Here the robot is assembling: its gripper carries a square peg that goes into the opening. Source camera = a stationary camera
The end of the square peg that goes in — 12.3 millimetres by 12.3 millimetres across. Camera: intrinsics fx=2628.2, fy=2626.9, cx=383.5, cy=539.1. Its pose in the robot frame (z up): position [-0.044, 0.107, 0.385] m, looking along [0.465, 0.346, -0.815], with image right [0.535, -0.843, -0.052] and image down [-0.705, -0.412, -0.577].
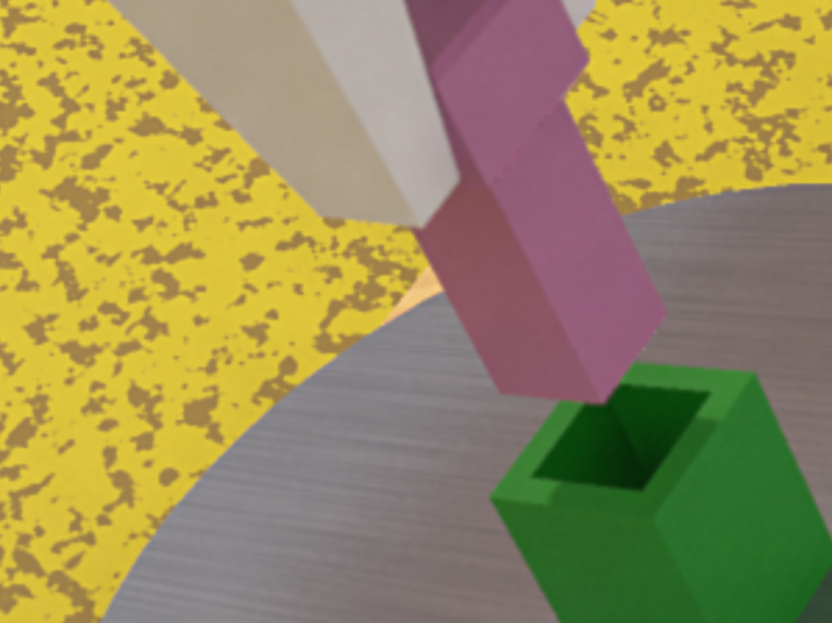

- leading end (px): (586, 360)
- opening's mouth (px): (620, 434)
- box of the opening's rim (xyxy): [529, 381, 712, 491]
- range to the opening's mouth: 25.3 cm
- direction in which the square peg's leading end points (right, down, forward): [0.42, 0.70, 0.57]
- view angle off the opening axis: 54°
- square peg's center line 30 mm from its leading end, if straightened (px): (456, 106)
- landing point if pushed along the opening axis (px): (623, 432)

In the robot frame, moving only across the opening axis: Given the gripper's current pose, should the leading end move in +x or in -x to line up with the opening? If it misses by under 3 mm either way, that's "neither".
neither

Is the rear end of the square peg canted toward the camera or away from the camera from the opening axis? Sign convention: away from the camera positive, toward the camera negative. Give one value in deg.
0

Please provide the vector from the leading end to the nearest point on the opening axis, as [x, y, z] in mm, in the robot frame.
[-0.4, 0.1, 0.0]

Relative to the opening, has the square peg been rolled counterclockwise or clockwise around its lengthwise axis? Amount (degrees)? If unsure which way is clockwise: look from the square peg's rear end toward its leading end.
0°

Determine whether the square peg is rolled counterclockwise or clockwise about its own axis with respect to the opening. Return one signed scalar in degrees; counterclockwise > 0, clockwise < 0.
0

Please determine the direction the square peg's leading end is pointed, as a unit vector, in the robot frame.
[0.00, -0.45, -0.89]

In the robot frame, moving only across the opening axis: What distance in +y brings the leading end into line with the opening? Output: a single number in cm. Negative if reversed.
+0.01

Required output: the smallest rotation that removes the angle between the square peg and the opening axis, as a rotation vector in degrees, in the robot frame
[0, 0, 0]

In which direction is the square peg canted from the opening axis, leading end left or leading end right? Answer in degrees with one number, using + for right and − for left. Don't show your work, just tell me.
0
